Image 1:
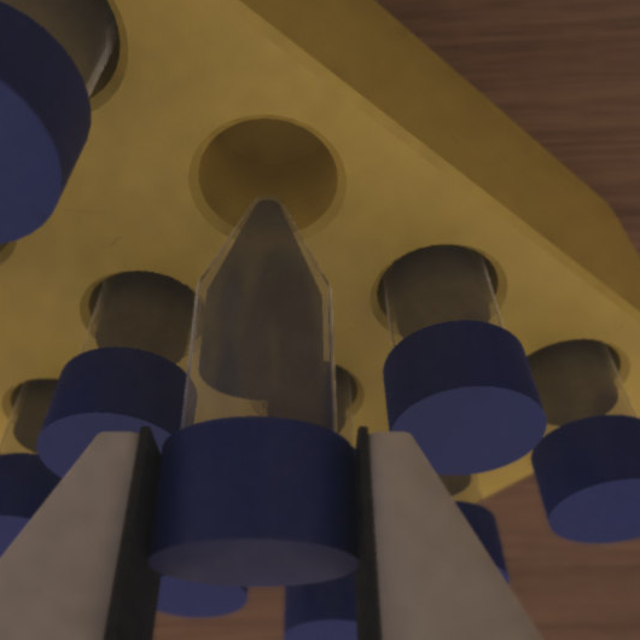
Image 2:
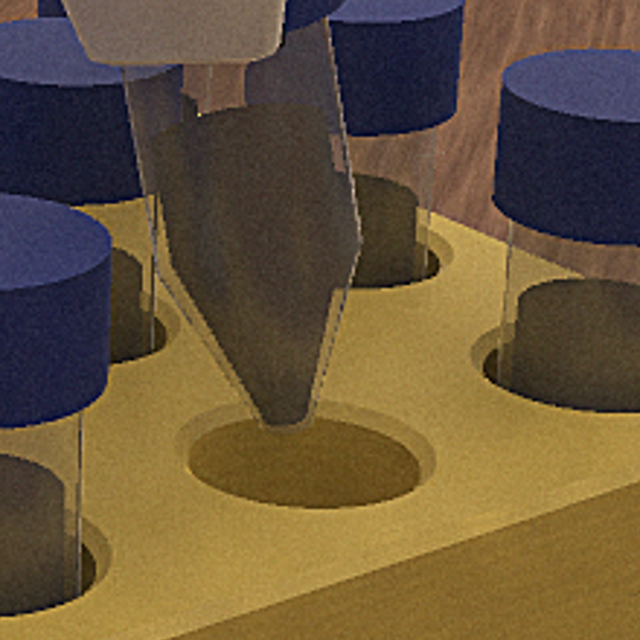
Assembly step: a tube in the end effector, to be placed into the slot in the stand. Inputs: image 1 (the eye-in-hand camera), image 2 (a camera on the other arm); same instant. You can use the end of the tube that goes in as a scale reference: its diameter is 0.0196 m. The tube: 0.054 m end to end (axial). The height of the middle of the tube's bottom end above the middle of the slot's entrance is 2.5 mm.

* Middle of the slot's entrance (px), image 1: (267, 186)
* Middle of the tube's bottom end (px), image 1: (267, 204)
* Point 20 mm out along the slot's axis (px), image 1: (261, 269)
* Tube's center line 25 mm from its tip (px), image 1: (262, 340)
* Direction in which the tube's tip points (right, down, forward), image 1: [0.00, -0.82, 0.57]
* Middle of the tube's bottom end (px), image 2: (286, 425)
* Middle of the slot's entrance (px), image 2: (304, 451)
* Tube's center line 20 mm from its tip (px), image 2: (254, 232)
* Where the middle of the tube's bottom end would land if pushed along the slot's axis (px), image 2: (285, 448)
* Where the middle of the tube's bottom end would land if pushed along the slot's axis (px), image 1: (268, 195)

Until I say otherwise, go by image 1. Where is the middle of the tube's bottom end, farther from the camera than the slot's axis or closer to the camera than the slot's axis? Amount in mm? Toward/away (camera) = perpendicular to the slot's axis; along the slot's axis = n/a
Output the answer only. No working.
2 mm farther

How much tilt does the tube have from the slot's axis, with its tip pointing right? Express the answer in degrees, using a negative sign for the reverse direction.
-1

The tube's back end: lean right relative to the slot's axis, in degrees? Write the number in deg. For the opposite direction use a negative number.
1

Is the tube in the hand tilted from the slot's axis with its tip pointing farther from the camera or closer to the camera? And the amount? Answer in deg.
12 degrees closer
